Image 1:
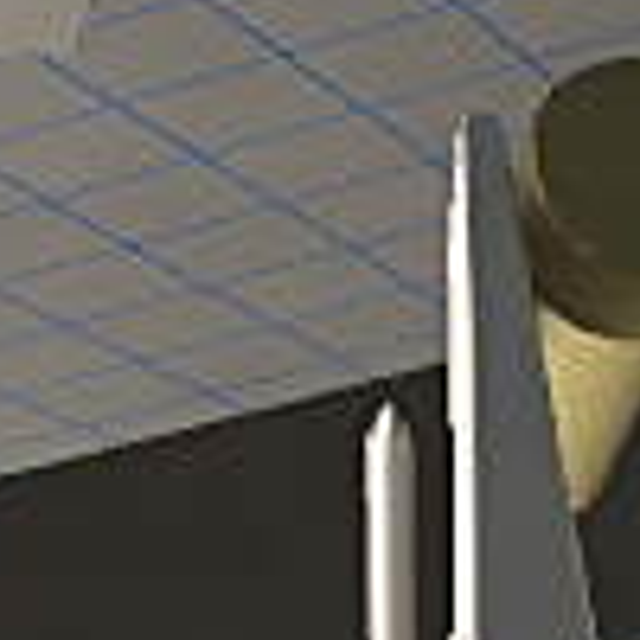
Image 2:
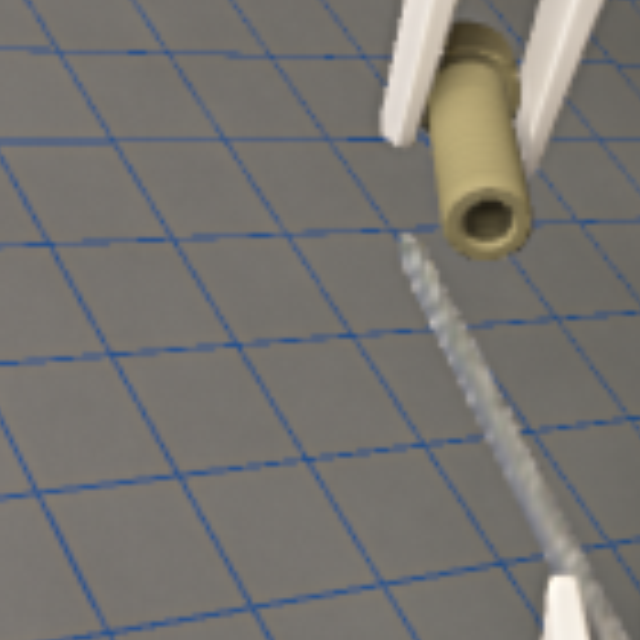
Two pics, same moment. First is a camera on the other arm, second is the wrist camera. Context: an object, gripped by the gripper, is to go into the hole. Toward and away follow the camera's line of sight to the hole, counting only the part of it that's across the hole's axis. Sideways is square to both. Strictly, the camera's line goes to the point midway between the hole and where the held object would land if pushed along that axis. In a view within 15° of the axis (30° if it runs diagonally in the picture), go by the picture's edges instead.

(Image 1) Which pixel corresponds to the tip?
[388, 405]
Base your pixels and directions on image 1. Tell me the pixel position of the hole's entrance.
[532, 446]
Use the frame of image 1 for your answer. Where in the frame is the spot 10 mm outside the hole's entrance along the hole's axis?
[503, 514]
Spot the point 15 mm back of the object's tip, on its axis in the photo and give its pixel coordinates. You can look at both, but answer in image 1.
[390, 537]
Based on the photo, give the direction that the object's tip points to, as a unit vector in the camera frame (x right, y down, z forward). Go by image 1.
[-0.05, -0.73, -0.68]
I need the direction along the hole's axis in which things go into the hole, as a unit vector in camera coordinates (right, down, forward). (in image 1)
[0.08, -0.63, -0.77]
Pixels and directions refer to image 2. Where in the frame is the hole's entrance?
[488, 224]
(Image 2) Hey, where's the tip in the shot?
[403, 235]
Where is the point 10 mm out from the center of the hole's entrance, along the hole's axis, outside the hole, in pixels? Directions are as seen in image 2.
[497, 279]
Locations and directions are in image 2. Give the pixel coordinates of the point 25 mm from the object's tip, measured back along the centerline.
[467, 362]
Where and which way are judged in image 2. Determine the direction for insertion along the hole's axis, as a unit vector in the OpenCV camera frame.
[-0.01, -0.47, 0.88]
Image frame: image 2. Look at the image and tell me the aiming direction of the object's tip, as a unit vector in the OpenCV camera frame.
[-0.18, -0.39, 0.90]
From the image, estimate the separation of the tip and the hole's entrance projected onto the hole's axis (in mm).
1.6 mm
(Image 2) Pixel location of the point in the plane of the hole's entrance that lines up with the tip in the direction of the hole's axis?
[402, 226]
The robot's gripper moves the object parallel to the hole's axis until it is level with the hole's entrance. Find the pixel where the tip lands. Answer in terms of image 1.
[392, 394]
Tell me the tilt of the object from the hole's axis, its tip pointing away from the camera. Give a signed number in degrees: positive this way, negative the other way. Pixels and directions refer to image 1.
4.1
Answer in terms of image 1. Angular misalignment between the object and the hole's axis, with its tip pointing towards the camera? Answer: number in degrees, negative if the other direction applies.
-4.1
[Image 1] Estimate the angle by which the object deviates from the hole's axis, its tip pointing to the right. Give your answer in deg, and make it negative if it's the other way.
-10.1
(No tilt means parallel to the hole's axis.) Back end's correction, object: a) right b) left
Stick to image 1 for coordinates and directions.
b
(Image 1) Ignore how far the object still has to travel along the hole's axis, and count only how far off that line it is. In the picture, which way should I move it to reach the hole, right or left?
right
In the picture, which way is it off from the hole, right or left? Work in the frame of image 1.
left
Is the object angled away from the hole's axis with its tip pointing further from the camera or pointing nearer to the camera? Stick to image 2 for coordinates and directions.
Further
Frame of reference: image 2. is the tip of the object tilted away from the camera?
yes
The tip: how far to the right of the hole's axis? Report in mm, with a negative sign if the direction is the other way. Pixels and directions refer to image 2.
-8.3
